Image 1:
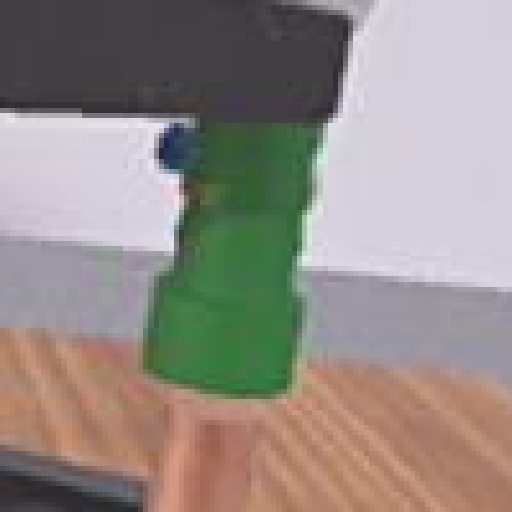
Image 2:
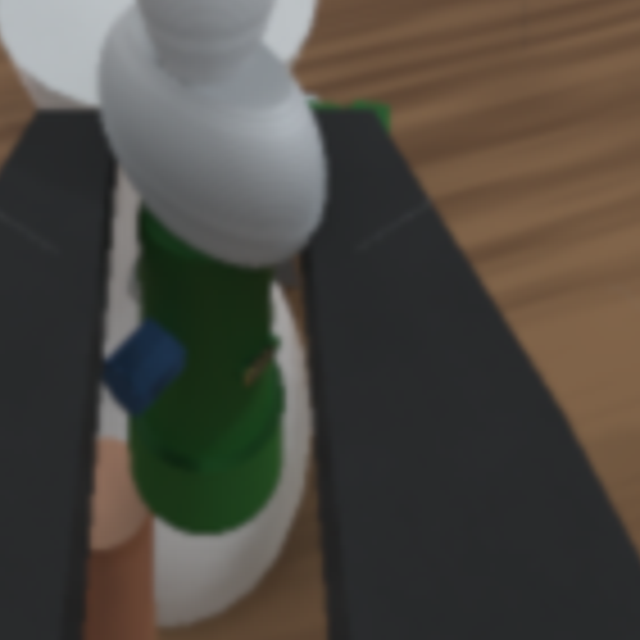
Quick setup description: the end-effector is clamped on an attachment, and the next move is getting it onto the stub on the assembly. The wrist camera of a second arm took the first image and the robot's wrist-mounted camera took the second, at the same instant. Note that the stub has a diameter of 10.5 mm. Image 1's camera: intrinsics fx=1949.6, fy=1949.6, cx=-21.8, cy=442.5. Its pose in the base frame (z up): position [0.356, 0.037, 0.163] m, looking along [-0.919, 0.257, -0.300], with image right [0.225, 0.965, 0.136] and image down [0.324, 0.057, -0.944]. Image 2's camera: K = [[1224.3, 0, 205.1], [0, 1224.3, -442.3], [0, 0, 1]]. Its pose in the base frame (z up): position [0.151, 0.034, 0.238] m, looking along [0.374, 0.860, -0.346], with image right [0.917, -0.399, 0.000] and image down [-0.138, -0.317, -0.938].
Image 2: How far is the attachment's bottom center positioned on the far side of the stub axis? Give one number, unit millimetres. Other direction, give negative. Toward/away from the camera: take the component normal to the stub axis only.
-1.0
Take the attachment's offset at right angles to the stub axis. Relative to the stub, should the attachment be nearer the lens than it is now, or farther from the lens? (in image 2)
Farther
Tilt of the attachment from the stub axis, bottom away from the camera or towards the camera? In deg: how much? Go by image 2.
0°
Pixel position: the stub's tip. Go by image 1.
[214, 407]
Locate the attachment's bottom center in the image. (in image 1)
[214, 376]
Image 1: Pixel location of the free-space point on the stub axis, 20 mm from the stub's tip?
[248, 219]
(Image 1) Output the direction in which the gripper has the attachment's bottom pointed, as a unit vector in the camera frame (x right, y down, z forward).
[-0.13, 0.94, 0.30]
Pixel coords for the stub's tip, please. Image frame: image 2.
[99, 491]
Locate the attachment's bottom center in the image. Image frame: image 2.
[205, 453]
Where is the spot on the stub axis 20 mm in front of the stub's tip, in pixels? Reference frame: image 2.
[93, 346]
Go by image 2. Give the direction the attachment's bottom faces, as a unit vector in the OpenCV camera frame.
[0.00, 0.94, 0.35]
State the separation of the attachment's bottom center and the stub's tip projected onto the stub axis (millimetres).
5.9 mm
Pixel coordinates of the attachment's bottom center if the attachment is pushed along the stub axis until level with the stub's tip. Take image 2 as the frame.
[205, 494]
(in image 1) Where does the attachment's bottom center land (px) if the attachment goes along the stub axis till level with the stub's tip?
[204, 433]
